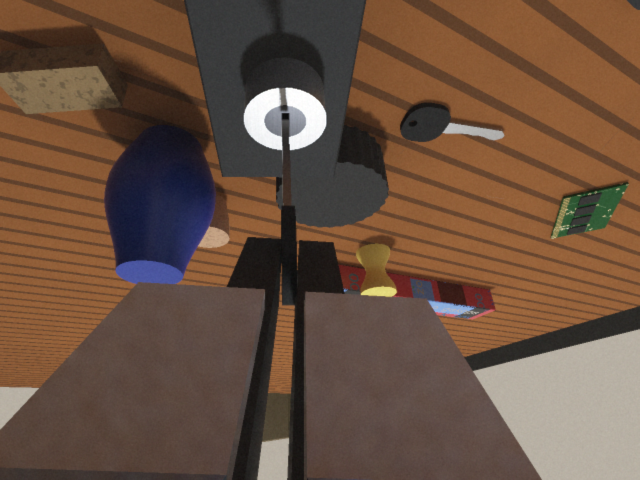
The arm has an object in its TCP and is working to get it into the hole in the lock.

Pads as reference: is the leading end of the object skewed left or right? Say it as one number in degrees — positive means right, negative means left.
-5
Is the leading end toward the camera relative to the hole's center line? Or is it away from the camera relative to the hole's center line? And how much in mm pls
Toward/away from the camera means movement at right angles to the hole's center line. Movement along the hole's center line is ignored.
toward, 3.2 mm
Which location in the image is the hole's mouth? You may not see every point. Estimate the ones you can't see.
(285,121)
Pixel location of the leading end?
(285,122)
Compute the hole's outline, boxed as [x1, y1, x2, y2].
[281, 112, 289, 130]
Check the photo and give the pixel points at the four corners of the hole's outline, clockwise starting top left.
(281,112), (289,112), (289,130), (281,130)
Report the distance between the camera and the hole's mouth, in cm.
12.2 cm
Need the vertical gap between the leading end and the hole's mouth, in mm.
3.4 mm
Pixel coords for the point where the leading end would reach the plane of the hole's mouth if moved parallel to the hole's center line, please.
(284,113)
